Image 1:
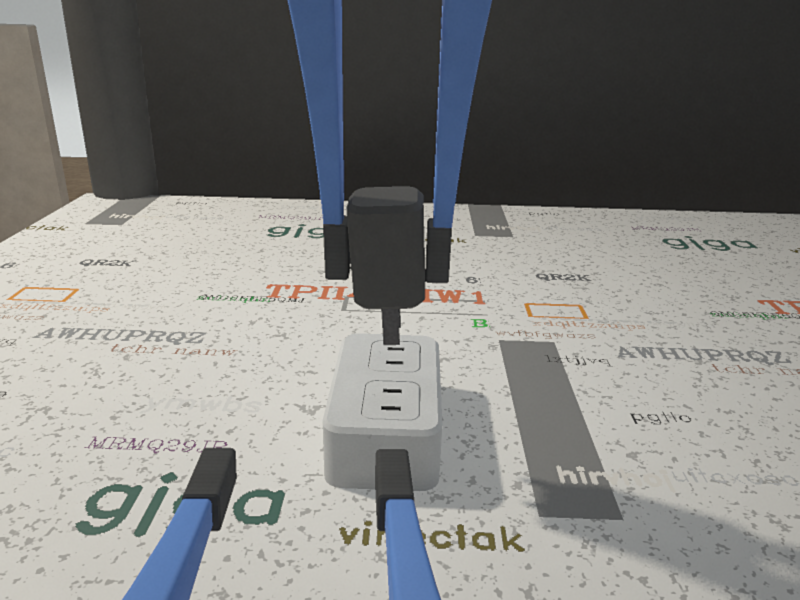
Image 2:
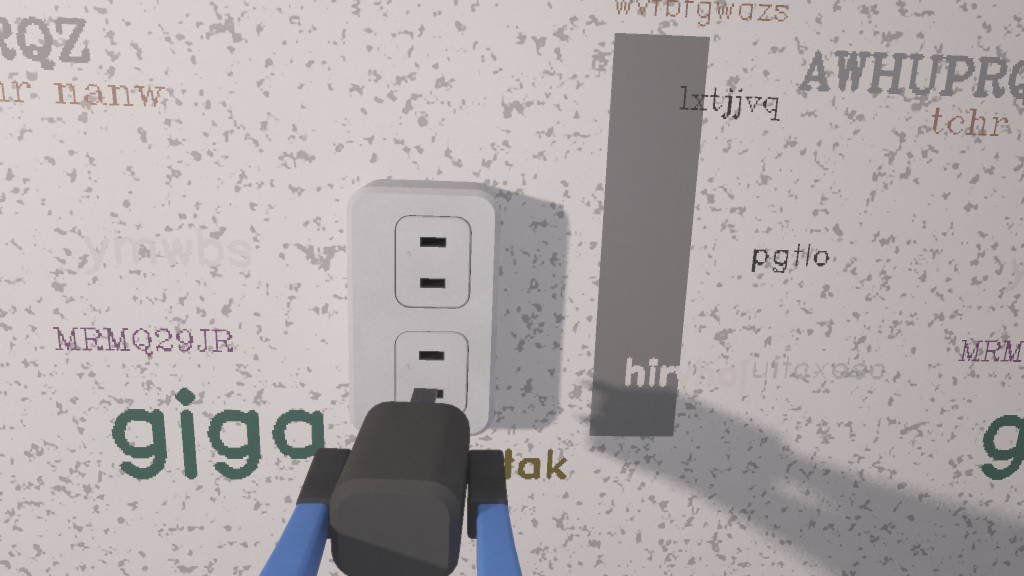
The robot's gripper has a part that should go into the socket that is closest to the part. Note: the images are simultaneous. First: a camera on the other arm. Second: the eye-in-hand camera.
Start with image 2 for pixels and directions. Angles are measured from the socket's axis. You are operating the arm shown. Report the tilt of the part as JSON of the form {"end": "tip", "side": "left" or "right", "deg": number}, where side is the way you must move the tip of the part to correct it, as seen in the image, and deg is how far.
{"end": "tip", "side": "left", "deg": 3.0}

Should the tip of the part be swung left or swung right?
It should be swung left.

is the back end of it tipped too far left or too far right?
left

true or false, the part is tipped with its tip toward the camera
true
